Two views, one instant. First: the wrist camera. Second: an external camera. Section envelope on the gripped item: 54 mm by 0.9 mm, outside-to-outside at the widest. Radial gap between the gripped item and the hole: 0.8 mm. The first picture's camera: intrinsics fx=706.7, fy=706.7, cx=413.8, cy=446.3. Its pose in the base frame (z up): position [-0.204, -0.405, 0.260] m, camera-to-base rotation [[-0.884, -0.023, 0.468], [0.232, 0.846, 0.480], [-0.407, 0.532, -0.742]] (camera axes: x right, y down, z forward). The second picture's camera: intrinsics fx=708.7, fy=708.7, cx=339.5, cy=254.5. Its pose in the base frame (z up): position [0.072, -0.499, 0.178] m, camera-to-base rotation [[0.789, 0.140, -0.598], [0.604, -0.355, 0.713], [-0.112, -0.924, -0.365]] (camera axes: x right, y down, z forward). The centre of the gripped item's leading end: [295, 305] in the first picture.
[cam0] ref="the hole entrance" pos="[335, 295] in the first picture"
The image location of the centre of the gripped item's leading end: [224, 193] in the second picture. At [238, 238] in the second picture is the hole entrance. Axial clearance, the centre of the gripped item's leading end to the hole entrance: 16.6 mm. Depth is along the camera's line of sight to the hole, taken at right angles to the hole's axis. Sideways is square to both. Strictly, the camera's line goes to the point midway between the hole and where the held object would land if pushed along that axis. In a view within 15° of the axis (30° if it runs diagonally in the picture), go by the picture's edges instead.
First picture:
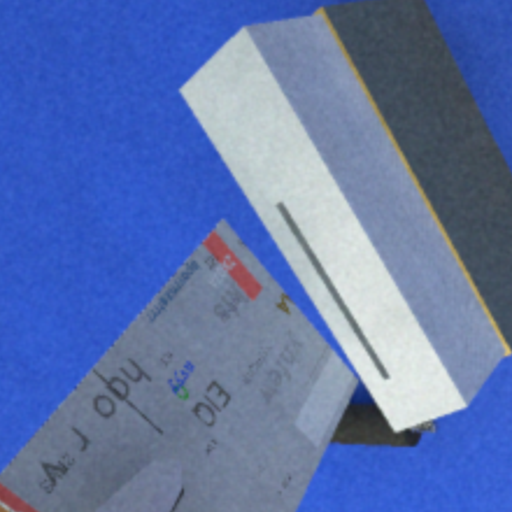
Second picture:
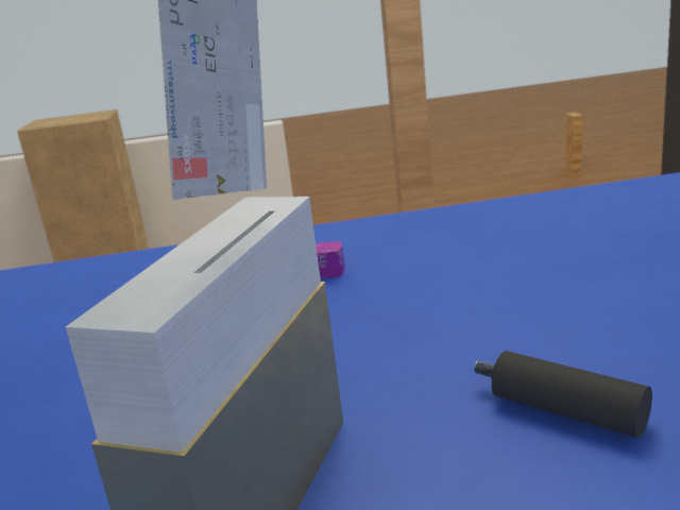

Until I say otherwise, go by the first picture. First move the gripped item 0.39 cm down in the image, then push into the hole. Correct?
Not yet. Tilt the gripped item's rear end 14 degrees up in the image, pivoting on its tip. Turn it 3 degrees counterclockwise, as seen from its rear end. Then make that move, and slide it straight in.
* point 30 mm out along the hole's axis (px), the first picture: [275, 340]
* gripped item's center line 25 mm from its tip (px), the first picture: [255, 368]
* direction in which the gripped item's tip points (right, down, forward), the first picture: [0.26, -0.71, 0.65]
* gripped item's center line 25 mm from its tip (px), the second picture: [219, 112]
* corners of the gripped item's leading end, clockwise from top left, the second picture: [175, 199], [262, 189], [265, 188], [177, 199]
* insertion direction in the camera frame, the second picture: [0.11, 0.92, 0.36]
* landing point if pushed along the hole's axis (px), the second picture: [233, 242]
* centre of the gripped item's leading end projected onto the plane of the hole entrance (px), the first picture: [327, 282]
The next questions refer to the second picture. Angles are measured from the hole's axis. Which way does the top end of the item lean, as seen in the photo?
Right
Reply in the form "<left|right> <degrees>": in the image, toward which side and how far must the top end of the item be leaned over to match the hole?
left 7
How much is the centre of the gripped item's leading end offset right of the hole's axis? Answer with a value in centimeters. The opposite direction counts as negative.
-0.19
